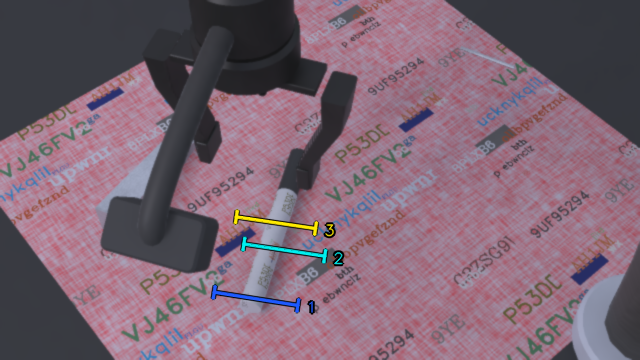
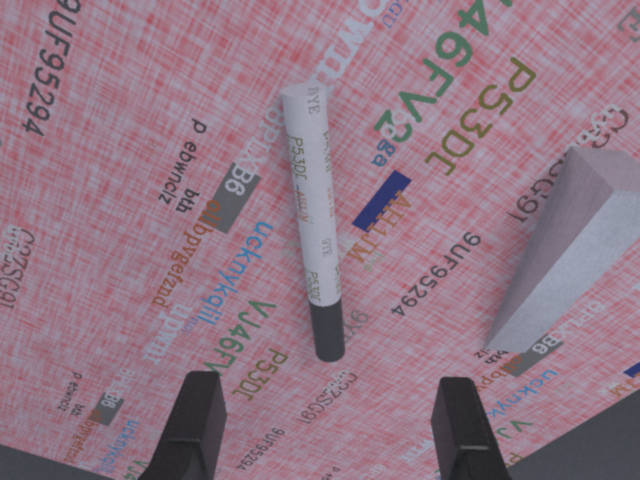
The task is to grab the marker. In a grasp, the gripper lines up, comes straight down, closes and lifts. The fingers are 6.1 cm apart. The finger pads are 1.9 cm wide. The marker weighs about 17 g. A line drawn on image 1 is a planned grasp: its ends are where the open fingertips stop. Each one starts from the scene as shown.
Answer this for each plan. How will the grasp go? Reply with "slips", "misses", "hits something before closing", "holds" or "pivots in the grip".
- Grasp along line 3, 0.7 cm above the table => holds
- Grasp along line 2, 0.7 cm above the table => holds
